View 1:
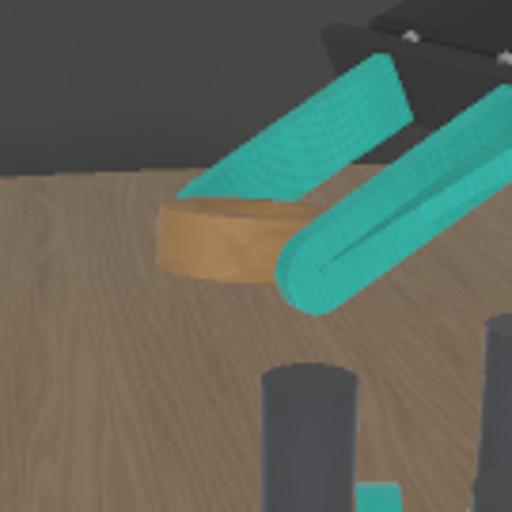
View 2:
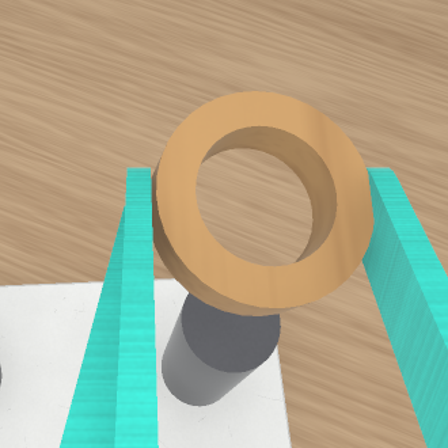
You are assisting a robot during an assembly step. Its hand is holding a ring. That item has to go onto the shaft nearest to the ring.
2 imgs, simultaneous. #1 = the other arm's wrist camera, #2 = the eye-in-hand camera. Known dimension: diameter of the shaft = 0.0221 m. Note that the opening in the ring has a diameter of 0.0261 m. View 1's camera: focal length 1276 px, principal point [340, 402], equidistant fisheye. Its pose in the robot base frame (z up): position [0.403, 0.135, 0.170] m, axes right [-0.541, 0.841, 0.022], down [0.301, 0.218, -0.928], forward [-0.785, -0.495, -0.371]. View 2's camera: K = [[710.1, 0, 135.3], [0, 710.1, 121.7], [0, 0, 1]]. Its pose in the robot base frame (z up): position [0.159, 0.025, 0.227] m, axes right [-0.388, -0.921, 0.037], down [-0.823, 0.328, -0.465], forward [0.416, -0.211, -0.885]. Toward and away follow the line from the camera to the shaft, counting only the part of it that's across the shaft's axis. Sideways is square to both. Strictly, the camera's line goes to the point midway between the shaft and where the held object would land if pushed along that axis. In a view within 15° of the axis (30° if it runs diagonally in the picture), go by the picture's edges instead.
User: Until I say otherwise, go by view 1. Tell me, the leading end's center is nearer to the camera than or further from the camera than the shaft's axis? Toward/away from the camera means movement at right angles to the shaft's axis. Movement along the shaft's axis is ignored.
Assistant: Nearer

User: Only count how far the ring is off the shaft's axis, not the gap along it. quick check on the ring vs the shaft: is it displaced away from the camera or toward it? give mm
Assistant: toward the camera, 8.1 mm

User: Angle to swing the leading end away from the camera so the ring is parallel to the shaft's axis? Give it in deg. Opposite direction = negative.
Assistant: 7

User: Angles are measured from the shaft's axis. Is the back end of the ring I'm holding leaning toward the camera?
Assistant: No.

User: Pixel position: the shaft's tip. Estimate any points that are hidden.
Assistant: [309, 379]

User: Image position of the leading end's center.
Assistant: [251, 268]

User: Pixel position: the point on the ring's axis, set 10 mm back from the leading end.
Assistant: [254, 221]

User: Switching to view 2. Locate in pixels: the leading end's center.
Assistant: [248, 211]

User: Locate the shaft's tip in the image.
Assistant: [231, 320]

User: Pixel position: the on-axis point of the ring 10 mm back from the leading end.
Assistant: [262, 197]

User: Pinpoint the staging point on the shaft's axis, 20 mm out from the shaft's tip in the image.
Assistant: [246, 298]

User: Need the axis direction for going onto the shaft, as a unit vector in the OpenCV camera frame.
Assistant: [-0.04, 0.46, 0.88]

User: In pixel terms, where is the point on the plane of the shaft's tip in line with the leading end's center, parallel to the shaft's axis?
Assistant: [226, 253]

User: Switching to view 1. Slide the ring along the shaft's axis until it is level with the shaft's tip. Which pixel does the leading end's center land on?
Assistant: [251, 392]

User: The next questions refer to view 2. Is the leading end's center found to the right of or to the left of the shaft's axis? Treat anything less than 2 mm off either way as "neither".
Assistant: Left

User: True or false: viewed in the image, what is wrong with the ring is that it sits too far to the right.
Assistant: False
